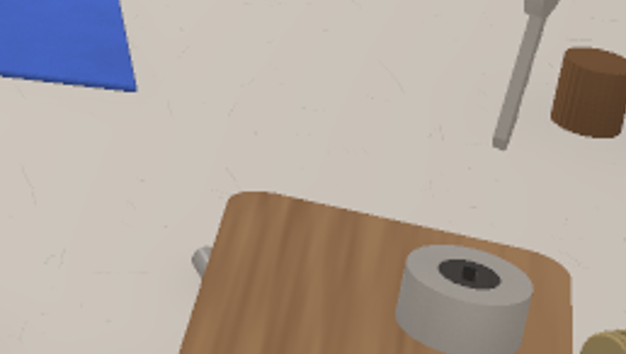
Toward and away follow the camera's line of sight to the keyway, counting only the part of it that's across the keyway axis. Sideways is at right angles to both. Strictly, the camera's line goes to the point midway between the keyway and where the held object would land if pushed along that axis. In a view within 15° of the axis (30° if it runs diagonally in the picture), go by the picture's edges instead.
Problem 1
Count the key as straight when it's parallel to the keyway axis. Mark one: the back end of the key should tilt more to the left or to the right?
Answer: left

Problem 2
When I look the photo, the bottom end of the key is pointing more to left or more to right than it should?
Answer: left

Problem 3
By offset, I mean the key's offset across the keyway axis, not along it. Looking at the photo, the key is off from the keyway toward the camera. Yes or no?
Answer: Yes

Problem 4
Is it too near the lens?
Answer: Yes

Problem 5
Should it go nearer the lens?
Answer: No
